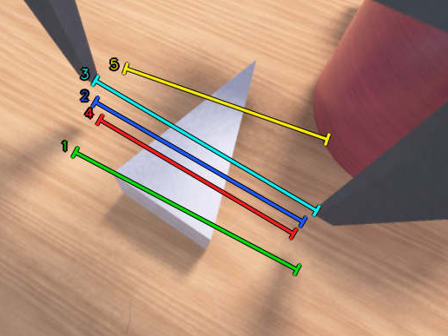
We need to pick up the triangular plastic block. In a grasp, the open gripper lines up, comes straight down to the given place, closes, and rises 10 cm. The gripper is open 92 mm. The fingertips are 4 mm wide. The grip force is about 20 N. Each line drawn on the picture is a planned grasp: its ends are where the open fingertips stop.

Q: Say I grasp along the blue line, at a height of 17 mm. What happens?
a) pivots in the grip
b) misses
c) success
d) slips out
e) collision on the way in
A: c
